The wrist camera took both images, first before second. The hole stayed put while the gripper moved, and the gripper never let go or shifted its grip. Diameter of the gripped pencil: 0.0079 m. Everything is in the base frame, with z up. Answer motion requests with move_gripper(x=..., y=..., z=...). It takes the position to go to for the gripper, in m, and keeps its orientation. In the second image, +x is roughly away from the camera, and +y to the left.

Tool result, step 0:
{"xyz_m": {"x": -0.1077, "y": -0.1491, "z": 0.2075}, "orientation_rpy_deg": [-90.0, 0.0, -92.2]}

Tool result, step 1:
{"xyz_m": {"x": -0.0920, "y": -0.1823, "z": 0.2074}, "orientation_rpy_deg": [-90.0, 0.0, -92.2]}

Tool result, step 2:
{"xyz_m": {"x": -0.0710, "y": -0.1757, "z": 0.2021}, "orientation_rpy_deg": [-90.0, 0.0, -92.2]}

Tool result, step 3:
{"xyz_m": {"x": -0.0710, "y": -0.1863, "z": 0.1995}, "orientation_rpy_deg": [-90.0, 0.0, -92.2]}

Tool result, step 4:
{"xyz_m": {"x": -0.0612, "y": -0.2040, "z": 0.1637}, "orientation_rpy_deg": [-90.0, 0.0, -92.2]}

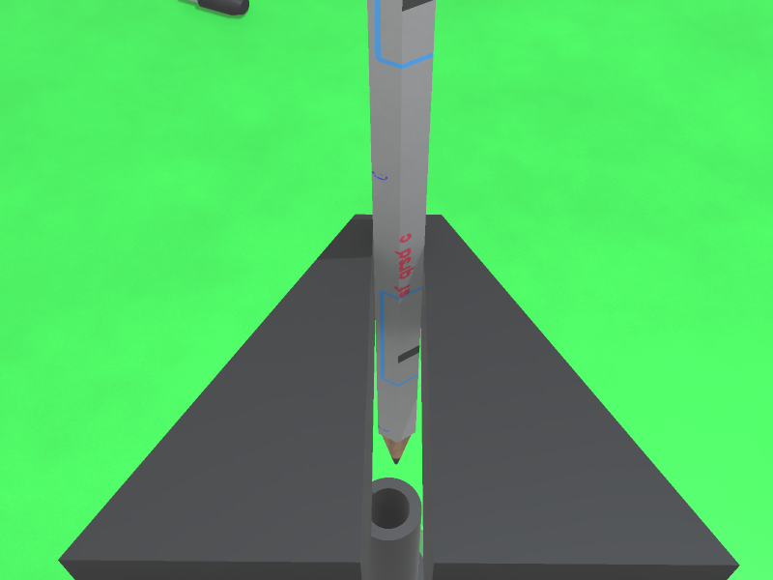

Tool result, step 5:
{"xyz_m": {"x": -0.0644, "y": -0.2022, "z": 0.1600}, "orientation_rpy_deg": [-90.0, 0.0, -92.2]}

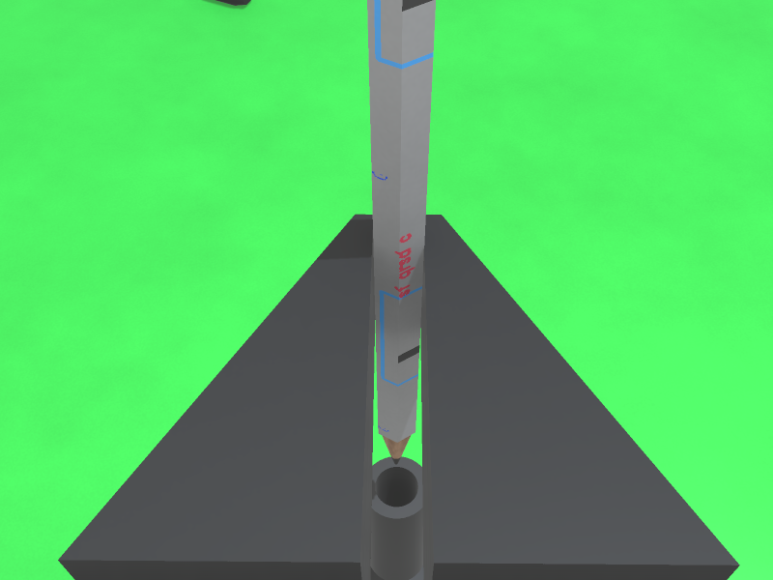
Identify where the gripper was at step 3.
{"x": -0.0710, "y": -0.1863, "z": 0.1995}
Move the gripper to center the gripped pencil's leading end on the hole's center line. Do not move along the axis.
move_gripper(x=-0.0641, y=-0.2023, z=0.1600)
